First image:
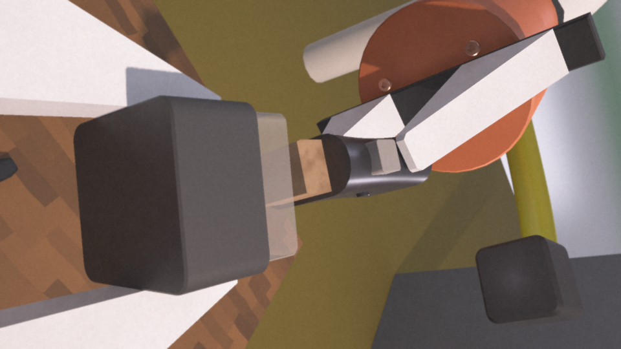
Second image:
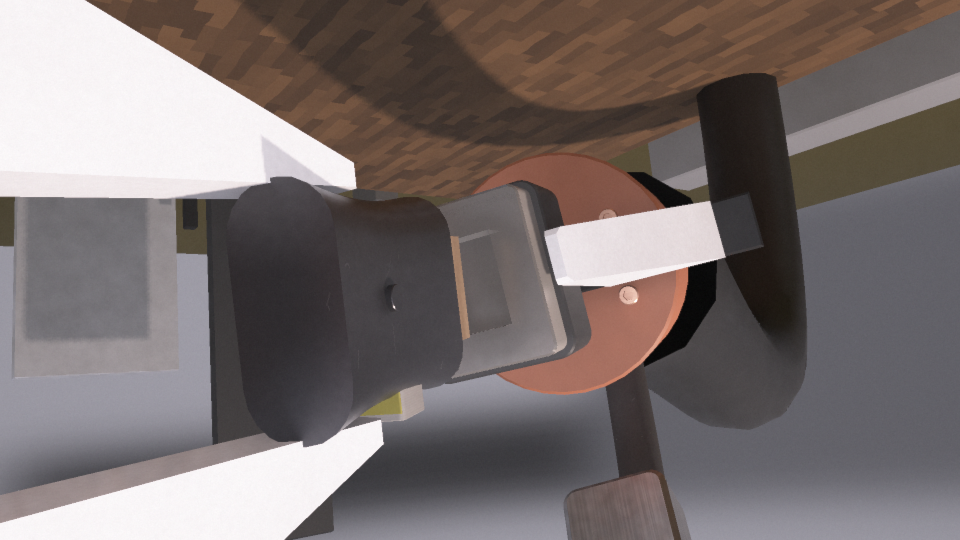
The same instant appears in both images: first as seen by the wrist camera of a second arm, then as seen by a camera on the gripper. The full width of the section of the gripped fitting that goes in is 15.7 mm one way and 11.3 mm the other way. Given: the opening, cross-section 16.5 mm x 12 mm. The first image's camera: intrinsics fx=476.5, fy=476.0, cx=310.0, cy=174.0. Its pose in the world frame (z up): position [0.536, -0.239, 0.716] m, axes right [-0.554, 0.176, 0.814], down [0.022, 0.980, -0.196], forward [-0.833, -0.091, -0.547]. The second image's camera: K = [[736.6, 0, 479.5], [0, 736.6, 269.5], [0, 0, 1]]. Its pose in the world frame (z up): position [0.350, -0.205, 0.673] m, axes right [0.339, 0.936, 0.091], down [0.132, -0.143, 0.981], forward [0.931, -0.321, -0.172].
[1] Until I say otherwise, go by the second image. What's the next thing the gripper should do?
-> Twist the gripped fitting 8 degrees counterclockwise, as seen from its tail end. Move the gripped fitting 2.1 mm toward the camera. Then guide it straight in.
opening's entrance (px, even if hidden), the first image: (239, 188)
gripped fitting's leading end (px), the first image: (277, 175)
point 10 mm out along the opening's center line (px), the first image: (275, 185)
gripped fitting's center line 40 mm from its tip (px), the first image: (384, 167)
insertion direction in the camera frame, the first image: [-0.66, 0.05, -0.75]
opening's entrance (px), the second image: (467, 285)
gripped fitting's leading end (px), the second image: (432, 290)
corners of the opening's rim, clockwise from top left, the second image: (425, 248), (488, 229), (512, 324), (447, 340)
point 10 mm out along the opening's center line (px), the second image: (446, 287)
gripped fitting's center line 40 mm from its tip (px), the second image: (291, 311)
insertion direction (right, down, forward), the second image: [0.32, -0.01, 0.95]
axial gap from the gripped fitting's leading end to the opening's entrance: 10.8 mm
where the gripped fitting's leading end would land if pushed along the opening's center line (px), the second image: (456, 288)
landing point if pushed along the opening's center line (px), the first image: (237, 178)
